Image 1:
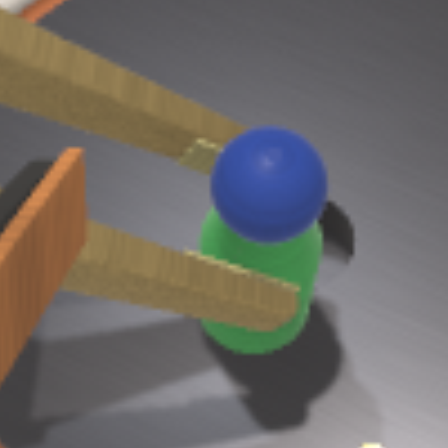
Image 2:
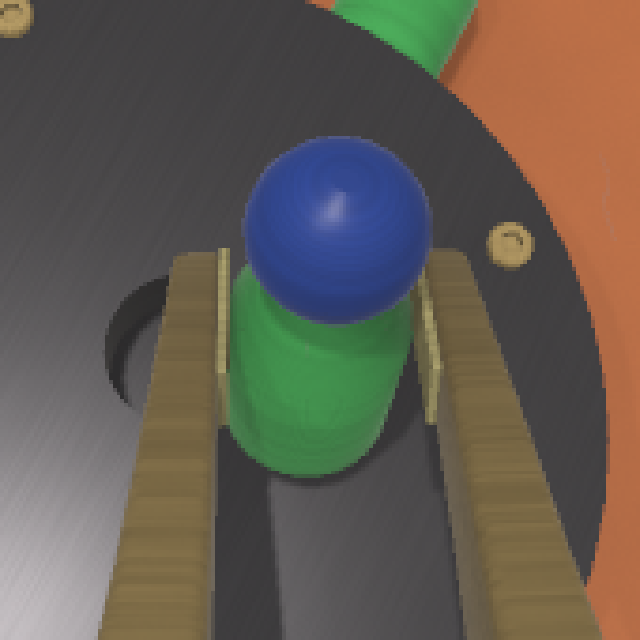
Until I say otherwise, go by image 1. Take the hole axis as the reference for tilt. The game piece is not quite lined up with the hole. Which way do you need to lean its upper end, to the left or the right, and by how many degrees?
To the left, 9°
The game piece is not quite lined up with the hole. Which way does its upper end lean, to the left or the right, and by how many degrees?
To the right, 9°
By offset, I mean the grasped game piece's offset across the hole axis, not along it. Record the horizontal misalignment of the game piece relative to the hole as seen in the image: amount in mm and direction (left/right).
11.2 mm left
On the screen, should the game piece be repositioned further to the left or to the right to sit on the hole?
It should be repositioned further to the right.
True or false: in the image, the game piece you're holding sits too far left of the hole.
True
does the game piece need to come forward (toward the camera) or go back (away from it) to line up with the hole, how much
back, 13.1 mm
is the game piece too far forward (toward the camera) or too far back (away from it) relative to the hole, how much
too far forward, 13.1 mm
